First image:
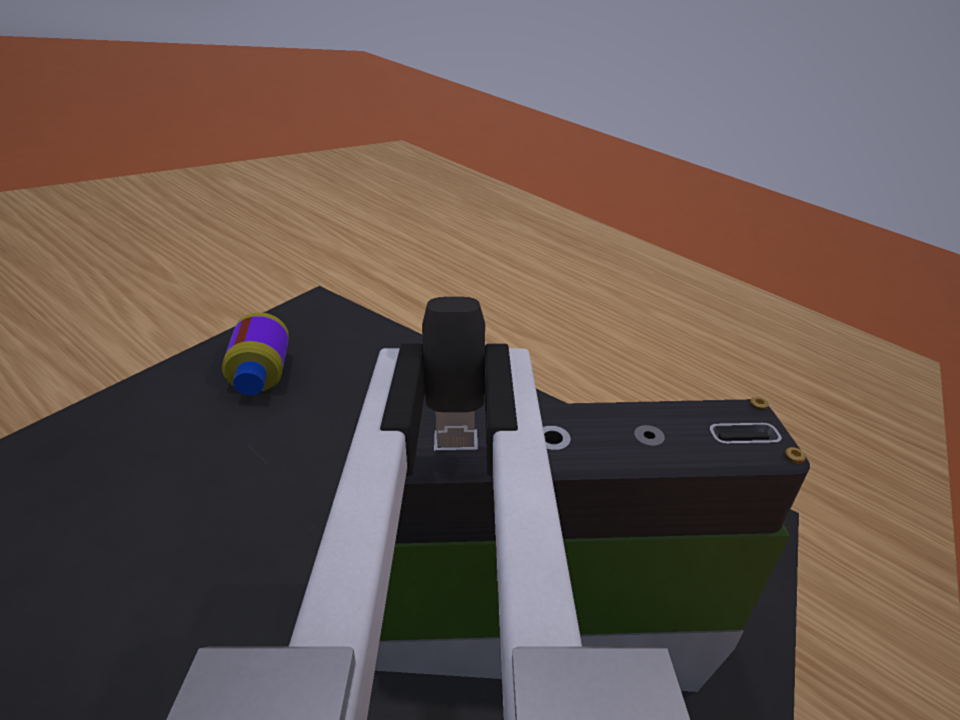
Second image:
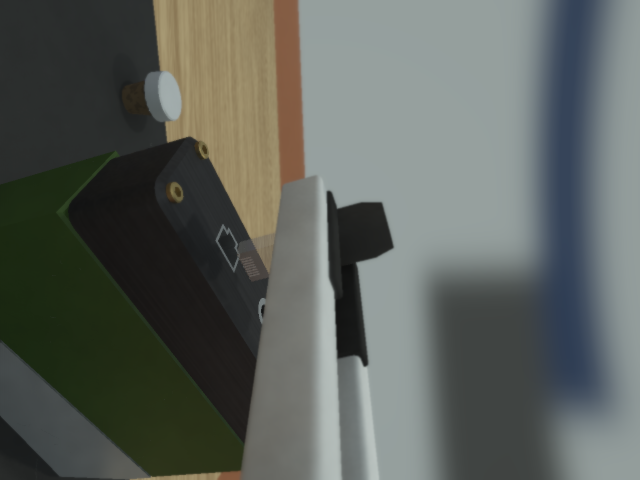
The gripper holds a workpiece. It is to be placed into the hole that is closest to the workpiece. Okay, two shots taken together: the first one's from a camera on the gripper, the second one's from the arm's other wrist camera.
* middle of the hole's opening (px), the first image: [455, 439]
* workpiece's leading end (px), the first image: [455, 440]
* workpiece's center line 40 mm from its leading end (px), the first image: [453, 327]
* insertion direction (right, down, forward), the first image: [0.01, 0.82, 0.57]
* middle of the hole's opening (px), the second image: [228, 248]
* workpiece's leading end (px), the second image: [245, 262]
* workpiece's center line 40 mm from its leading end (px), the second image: [365, 230]
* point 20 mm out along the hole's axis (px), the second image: [282, 236]
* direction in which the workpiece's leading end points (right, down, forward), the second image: [-0.95, 0.25, 0.17]
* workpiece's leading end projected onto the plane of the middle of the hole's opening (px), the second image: [221, 266]
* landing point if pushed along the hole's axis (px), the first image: [456, 459]
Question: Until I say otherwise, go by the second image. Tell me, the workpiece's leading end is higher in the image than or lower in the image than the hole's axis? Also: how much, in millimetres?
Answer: lower, 5.6 mm
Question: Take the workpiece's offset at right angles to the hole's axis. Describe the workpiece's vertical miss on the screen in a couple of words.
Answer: Too far down
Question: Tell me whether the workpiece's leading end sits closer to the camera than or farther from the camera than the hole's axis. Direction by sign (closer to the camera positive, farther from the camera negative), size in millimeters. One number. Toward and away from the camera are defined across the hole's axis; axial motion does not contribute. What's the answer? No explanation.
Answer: 7.5
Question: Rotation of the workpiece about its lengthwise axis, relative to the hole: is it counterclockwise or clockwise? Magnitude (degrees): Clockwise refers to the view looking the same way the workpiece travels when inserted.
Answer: clockwise, 2 degrees
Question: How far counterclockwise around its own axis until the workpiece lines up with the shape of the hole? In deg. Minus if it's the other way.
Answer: 2
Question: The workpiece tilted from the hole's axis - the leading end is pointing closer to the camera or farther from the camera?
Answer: closer
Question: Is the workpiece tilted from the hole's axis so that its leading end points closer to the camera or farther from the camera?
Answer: closer
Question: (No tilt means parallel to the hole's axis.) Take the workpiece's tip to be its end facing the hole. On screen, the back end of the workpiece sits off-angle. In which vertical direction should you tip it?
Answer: Down
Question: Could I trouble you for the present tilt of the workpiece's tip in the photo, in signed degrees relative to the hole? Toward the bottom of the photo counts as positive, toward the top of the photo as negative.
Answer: +3°
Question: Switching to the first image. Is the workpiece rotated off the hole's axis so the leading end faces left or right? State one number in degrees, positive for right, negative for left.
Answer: -1
